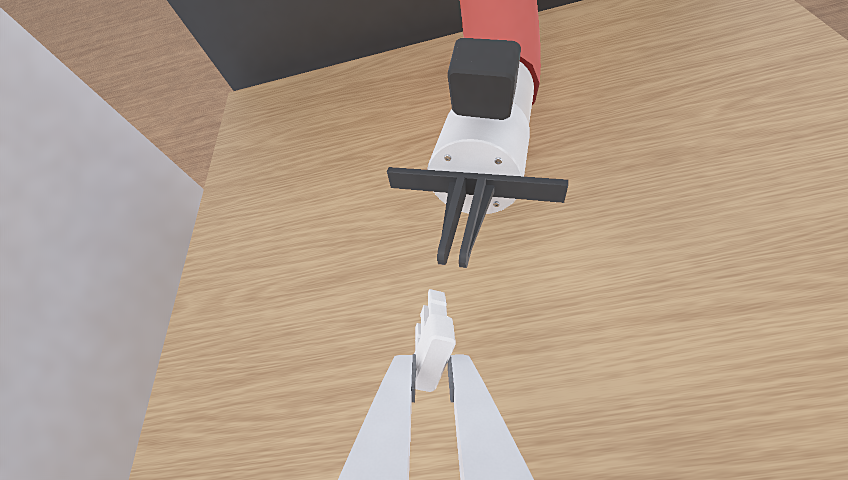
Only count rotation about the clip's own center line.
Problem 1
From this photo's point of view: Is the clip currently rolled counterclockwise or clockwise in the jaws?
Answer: Clockwise
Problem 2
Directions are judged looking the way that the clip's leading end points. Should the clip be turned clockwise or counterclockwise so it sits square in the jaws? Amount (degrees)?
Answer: Counterclockwise, 17 degrees
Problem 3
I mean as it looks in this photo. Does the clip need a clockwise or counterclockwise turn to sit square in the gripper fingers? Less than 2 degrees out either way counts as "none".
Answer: Counterclockwise
